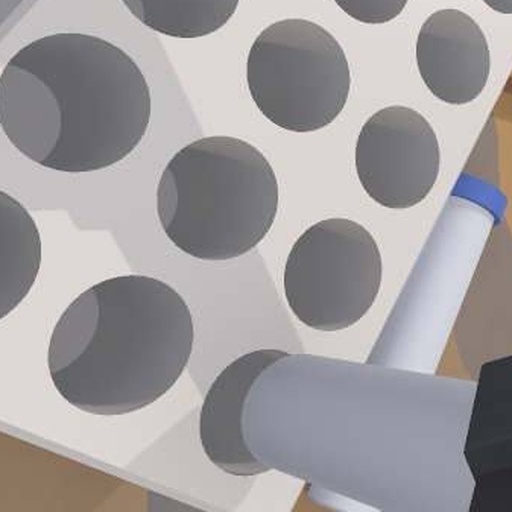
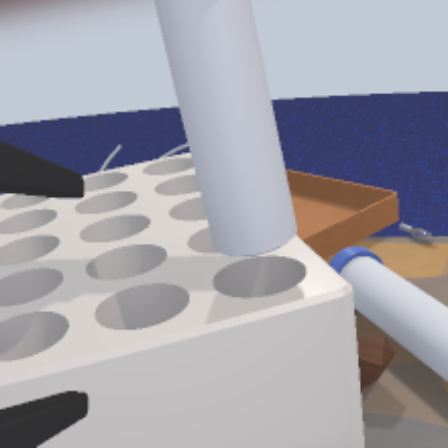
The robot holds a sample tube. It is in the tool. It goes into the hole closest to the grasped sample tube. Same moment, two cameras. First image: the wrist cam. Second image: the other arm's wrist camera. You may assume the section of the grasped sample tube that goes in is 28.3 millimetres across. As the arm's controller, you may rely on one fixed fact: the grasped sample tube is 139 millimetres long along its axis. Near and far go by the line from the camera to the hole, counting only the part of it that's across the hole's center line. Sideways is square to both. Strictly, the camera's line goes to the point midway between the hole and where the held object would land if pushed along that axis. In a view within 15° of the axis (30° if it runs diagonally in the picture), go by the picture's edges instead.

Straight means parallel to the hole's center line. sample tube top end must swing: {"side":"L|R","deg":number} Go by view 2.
{"side":"R","deg":4.7}
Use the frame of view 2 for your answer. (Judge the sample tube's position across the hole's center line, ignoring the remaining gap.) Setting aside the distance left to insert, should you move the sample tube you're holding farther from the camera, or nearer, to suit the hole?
Nearer
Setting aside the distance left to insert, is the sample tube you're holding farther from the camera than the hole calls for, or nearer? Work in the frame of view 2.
Farther
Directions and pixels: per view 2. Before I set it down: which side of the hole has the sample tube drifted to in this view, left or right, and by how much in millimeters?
Right, 1 millimeter
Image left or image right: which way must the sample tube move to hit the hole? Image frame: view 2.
Image left
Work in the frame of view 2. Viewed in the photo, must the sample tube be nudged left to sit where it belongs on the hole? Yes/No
Yes
